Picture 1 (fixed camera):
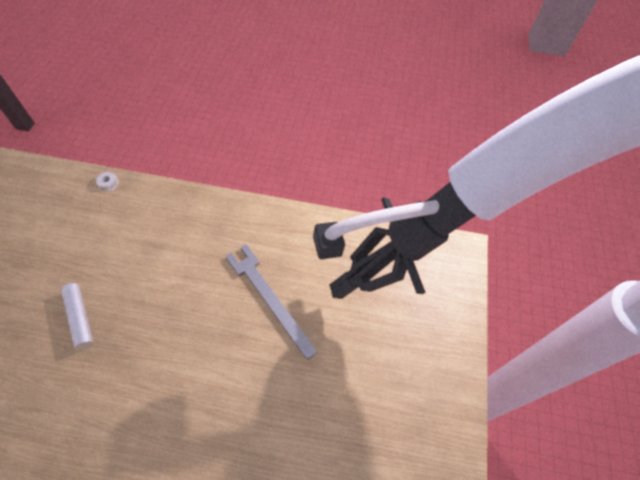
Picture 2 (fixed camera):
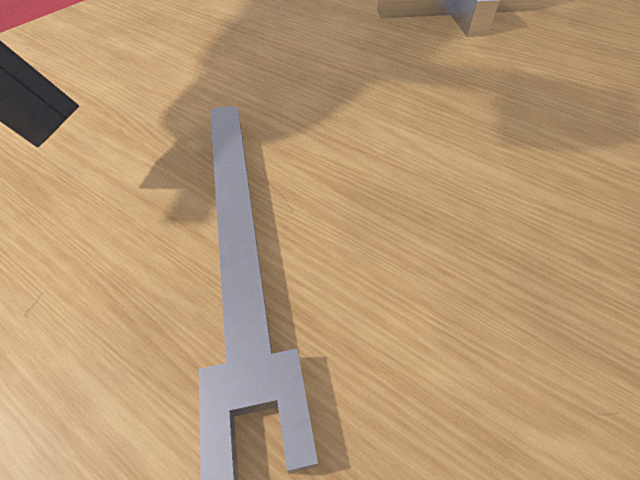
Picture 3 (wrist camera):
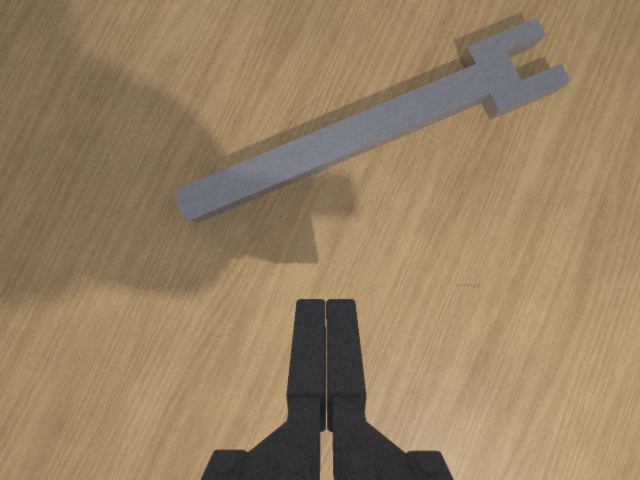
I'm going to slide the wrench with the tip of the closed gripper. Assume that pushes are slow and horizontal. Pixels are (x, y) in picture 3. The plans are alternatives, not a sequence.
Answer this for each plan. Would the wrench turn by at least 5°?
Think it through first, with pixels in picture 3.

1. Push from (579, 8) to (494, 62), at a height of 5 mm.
Center of mass: (384, 123)
Looking along the push, its line passes 4 mm left of the center of mass.
That leaves almost no lever to turn it.
Answer: No

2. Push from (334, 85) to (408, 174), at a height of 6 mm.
Center of mass: (384, 123)
Looking along the push, its line passes 7 mm right of the center of mass.
Pushing on the right turns it counterclockwise.
Answer: Yes
